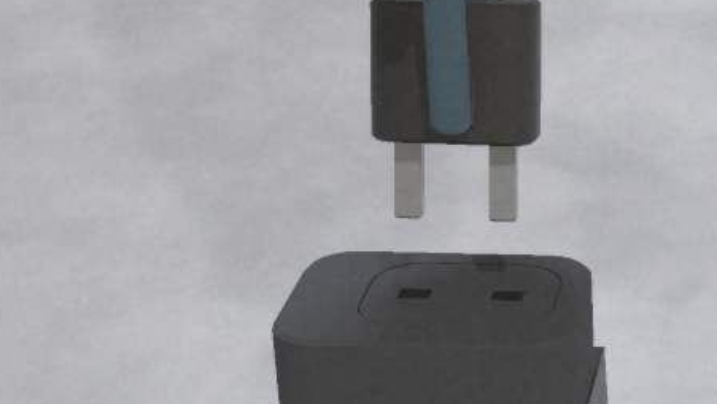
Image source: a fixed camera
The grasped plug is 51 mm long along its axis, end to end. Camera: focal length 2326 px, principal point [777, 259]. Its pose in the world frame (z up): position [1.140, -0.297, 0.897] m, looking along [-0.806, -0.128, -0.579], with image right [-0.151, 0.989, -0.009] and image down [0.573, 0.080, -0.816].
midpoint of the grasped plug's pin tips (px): [456, 218]
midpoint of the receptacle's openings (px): [461, 294]
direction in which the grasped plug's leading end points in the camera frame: [-0.03, 0.98, 0.22]
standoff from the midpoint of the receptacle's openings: 19 mm
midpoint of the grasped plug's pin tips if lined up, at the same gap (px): [456, 220]
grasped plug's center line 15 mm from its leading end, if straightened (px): [453, 158]
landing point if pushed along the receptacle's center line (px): [460, 293]

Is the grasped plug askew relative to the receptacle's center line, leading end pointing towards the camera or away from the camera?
towards

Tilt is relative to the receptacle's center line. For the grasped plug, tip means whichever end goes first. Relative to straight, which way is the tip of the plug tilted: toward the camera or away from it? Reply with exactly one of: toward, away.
toward

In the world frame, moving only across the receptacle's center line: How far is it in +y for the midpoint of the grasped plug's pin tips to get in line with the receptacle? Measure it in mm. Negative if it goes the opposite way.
0

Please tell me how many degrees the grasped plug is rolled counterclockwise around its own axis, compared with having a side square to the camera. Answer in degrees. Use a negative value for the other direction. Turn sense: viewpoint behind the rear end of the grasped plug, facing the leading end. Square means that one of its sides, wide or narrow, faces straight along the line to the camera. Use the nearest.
-9.9

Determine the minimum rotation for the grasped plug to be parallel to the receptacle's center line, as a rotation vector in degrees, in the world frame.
[0, 11, 0]

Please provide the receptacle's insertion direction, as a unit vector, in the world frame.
[0.20, 0.02, -0.98]
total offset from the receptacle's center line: 1 mm
